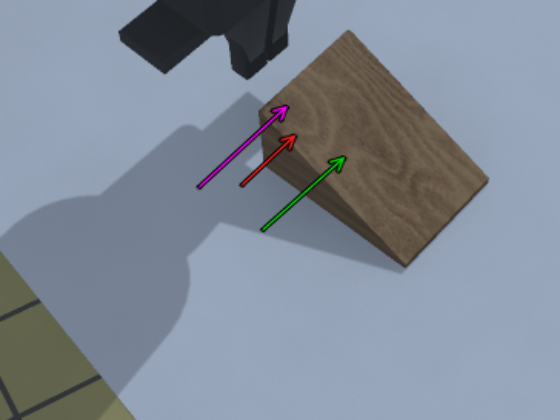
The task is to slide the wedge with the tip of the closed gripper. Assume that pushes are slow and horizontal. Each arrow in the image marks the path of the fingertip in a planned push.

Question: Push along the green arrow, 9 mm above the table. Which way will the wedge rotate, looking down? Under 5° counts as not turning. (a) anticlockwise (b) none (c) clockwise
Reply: b
